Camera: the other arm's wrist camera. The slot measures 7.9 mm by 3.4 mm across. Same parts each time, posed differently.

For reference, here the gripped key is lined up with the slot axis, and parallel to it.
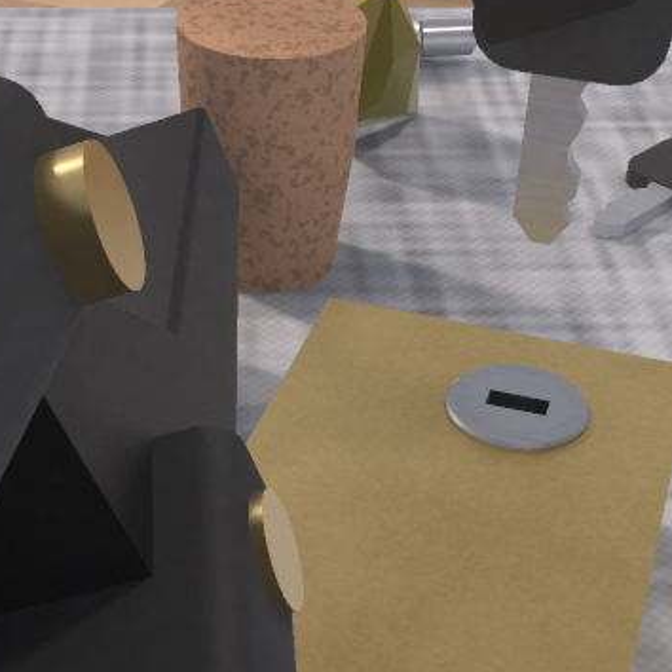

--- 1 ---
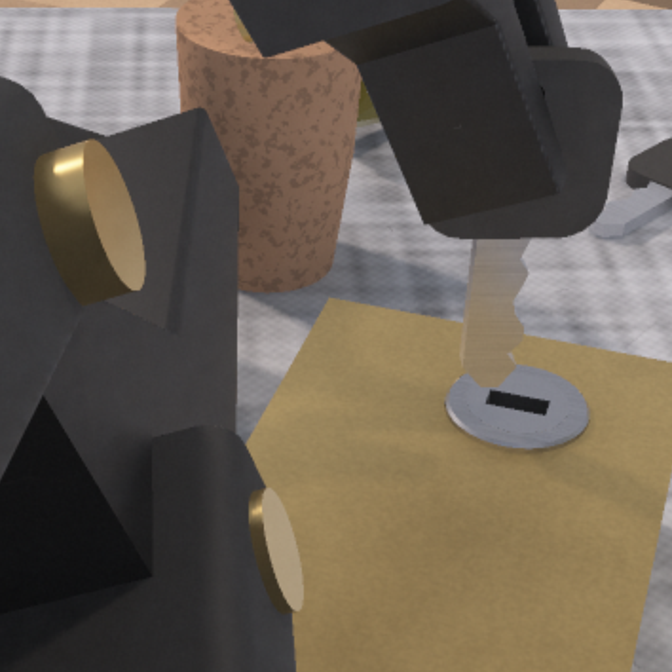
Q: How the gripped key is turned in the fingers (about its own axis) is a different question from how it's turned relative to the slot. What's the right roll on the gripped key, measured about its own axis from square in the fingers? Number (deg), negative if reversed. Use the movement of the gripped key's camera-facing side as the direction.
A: +21

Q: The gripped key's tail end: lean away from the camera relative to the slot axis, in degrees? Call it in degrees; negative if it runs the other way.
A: +1

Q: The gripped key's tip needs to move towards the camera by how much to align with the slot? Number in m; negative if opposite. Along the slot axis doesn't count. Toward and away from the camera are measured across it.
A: -0.005

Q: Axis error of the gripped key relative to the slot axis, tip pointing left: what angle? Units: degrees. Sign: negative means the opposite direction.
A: 0

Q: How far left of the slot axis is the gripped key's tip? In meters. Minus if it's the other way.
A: +0.004

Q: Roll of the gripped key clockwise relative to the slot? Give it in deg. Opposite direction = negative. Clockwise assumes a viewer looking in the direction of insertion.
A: -21
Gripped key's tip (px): [487, 381]
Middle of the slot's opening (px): [517, 402]
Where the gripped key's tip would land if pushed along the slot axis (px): [482, 419]
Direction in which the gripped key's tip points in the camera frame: [-0.02, 0.79, 0.61]

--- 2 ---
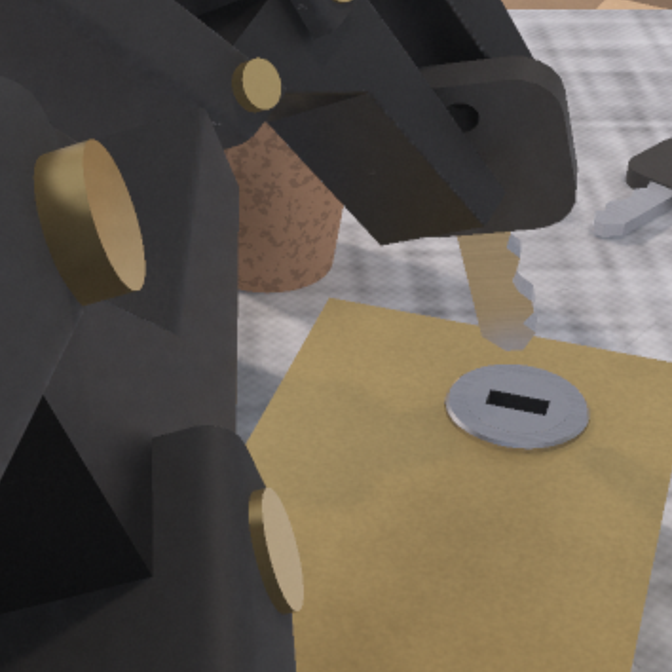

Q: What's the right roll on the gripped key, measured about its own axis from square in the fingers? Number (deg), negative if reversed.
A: +21

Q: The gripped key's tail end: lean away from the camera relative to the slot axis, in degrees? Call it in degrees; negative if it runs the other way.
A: -17

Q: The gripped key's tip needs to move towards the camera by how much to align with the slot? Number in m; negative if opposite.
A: 0.000

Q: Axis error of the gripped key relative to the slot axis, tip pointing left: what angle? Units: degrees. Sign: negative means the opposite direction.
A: -14

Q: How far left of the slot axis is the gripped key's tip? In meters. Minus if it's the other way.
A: +0.001

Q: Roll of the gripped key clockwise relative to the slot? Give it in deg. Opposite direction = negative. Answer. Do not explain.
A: -7
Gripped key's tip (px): [515, 342]
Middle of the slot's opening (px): [517, 402]
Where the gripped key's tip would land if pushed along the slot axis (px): [506, 403]
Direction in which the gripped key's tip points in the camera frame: [0.26, 0.59, 0.76]

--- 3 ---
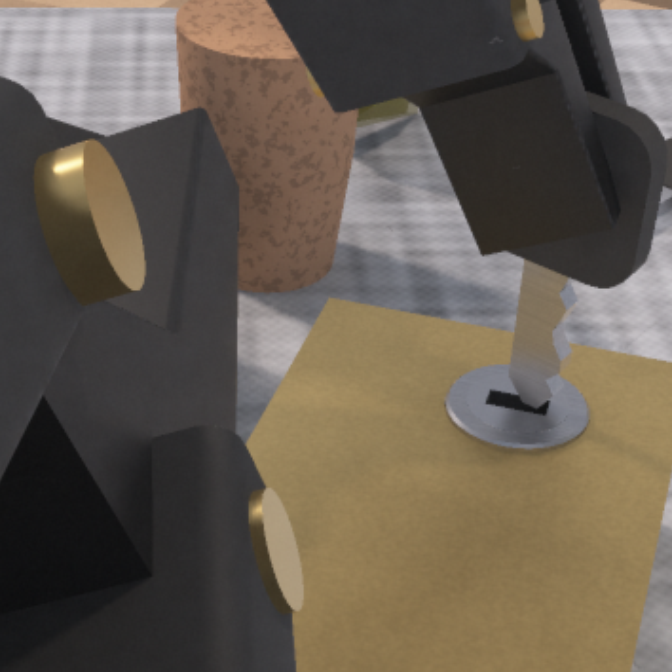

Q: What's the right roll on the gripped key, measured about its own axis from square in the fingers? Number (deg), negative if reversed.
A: -21

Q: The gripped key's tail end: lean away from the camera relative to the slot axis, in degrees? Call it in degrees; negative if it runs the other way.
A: -3

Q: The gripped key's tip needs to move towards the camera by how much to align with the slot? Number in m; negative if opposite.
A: +0.001

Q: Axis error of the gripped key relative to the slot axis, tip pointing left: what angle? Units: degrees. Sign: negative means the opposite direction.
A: 0

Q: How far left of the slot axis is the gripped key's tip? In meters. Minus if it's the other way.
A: -0.002

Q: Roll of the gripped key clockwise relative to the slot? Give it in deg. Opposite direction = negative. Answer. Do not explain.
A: +21
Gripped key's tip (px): [535, 400]
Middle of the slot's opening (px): [517, 402]
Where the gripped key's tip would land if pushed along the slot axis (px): [534, 401]
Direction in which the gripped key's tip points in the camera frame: [-0.01, 0.75, 0.66]

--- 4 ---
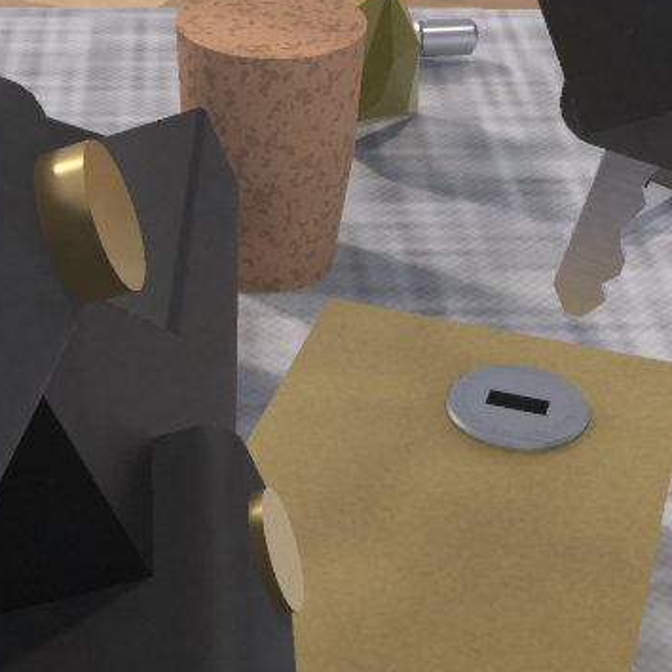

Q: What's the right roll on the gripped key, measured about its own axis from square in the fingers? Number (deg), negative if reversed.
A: -1

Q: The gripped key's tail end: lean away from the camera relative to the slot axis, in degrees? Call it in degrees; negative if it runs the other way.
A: +5

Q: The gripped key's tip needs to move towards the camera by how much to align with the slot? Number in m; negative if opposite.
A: 0.000

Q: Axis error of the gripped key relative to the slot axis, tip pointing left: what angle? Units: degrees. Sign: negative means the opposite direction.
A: +12

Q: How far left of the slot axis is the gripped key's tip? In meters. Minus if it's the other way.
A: -0.005

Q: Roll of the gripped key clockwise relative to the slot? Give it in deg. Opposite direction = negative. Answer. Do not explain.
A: -5
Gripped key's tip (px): [573, 309]
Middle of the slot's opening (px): [517, 402]
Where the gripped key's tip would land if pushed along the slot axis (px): [557, 409]
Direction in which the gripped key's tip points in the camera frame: [-0.24, 0.79, 0.57]

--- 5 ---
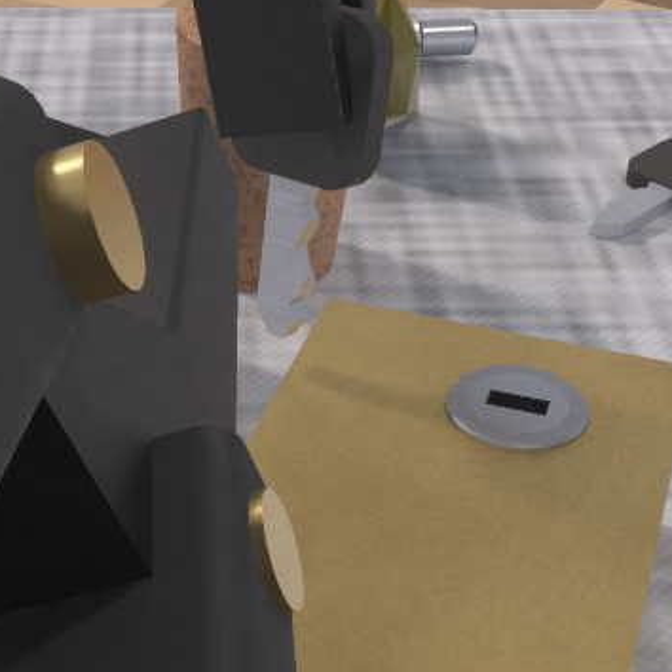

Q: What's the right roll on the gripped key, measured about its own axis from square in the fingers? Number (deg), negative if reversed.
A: -23

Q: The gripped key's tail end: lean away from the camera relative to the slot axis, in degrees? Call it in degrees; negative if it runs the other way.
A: +14

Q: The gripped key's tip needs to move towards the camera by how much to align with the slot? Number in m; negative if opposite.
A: +0.007

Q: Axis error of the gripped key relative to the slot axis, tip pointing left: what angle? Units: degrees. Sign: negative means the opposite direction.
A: +3

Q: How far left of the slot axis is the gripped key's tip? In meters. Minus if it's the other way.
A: +0.031

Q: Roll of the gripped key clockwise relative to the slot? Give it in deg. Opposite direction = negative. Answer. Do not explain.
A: +23
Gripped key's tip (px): [281, 333]
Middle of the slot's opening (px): [517, 402]
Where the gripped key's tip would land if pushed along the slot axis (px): [280, 354]
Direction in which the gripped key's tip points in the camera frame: [-0.11, 0.90, 0.41]
